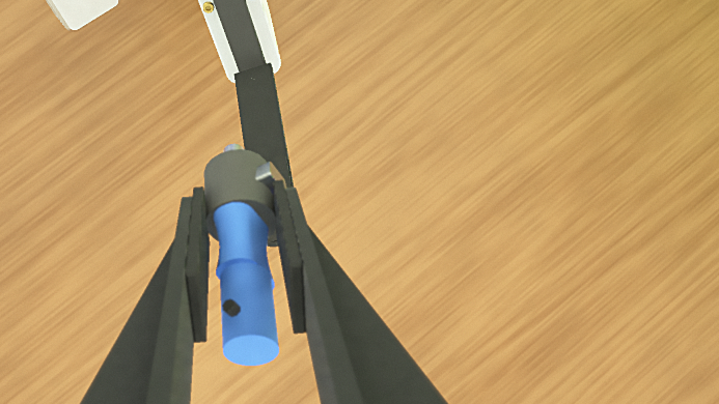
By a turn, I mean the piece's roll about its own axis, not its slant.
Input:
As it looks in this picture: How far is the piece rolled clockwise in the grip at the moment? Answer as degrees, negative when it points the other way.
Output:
-26
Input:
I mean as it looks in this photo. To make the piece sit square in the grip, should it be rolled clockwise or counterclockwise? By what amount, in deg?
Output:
Clockwise, 26 degrees
